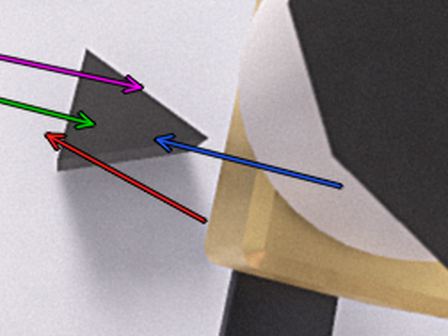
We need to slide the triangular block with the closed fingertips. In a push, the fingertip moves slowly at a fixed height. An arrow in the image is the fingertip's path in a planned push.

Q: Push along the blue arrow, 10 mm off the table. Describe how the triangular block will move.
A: It slides along with almost no turn.
